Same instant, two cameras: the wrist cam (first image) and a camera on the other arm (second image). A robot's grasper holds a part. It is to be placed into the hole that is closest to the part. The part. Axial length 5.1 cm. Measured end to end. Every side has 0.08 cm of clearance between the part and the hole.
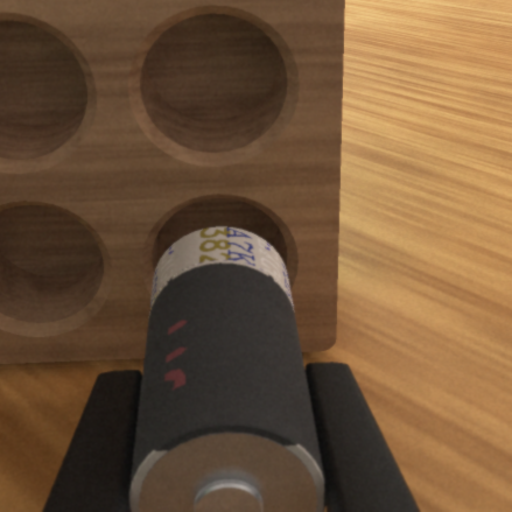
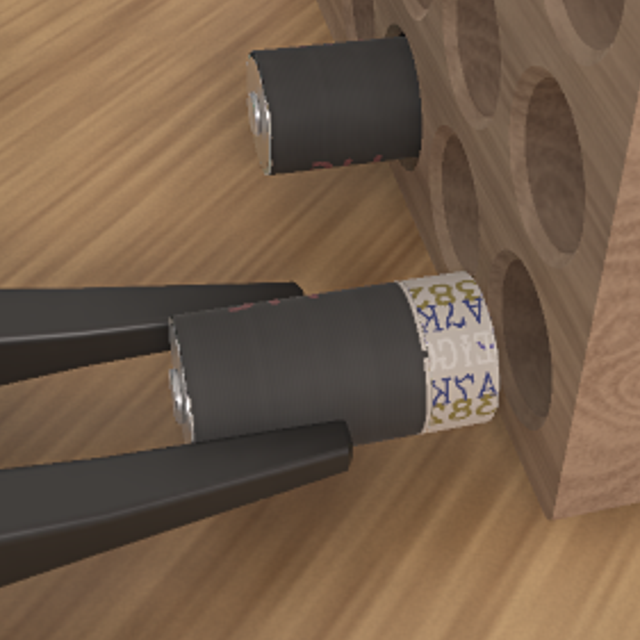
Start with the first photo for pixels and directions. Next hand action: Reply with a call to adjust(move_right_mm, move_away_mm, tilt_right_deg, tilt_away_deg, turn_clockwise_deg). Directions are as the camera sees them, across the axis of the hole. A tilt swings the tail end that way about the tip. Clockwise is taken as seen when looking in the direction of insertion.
adjust(0.0, 0.3, 0, 0, 0)
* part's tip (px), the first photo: [220, 285]
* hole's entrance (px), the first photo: [220, 264]
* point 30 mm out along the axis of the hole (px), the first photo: [223, 363]
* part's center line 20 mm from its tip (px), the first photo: [223, 353]
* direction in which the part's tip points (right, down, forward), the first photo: [-0.03, -0.34, 0.94]
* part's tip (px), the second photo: [475, 346]
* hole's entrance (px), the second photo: [518, 339]
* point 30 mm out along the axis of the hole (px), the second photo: [349, 368]
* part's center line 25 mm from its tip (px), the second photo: [333, 370]
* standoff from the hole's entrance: 7.8 mm
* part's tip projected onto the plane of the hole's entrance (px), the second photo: [518, 338]
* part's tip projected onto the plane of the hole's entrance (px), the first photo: [219, 263]

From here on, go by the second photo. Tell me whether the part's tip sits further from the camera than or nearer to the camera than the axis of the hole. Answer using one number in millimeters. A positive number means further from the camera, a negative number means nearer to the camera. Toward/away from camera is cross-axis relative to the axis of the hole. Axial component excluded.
-0.2

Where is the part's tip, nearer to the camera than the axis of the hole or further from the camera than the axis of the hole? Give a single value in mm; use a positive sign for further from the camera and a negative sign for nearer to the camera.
-0.2
